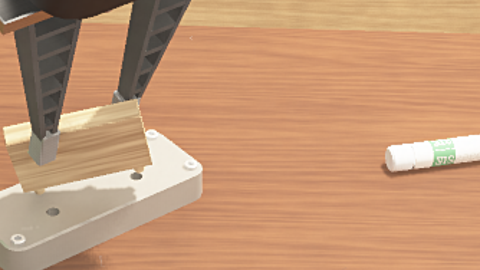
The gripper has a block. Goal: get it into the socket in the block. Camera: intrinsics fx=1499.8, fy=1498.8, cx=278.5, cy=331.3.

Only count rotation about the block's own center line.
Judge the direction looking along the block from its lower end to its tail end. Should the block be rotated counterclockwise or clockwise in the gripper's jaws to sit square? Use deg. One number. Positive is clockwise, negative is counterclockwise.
28

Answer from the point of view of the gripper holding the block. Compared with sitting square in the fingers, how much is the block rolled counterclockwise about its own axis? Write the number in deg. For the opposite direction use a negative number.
-28

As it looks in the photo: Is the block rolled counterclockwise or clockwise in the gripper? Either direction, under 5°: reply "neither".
Clockwise
